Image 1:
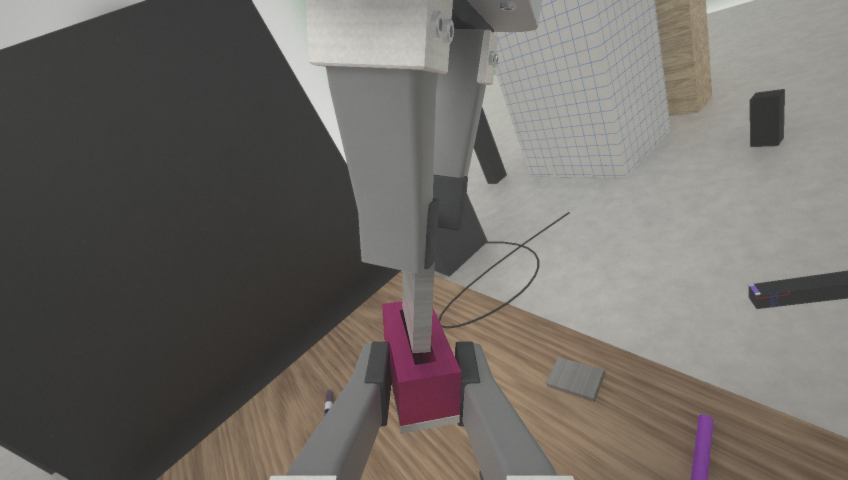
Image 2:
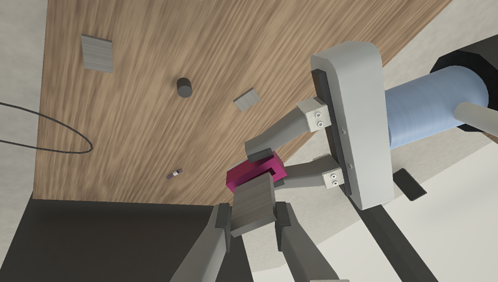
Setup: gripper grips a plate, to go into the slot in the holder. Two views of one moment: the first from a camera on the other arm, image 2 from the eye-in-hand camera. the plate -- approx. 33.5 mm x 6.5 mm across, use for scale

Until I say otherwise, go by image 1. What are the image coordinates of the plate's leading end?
x=414, y=326
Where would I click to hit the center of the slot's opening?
x=416, y=333
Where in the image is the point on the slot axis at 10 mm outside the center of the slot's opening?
x=415, y=311
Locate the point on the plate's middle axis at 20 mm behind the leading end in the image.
x=416, y=281
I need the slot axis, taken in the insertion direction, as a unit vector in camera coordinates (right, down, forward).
[0.01, 0.92, 0.39]
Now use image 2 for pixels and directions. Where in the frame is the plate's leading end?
x=253, y=182
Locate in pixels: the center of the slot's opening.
x=256, y=180
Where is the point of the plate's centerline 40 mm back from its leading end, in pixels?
x=253, y=218
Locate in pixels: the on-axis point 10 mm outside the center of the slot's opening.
x=257, y=187
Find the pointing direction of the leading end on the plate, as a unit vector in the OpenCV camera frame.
[0.03, -0.44, 0.90]
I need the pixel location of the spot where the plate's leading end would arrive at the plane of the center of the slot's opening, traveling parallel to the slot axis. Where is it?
x=253, y=181
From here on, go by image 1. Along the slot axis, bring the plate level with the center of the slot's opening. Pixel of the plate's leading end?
x=414, y=328
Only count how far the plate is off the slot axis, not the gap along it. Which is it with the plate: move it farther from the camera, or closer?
Move it closer to the camera, 2.7 mm.
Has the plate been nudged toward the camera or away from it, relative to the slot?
Away from it
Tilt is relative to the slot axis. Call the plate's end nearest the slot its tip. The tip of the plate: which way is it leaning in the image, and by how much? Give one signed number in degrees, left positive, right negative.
3°
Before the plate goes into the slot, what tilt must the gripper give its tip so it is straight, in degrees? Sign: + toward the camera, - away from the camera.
-3°
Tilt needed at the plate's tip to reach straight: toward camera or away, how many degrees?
Away, 3°
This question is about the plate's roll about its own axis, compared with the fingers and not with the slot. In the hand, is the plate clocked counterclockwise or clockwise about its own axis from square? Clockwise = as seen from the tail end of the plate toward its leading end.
counterclockwise
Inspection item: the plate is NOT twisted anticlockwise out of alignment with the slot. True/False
True
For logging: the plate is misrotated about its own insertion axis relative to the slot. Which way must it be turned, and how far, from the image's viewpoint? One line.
counterclockwise 3 degrees
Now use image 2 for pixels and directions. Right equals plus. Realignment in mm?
2.4 mm
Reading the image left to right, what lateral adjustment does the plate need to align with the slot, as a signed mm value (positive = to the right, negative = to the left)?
+2.4 mm
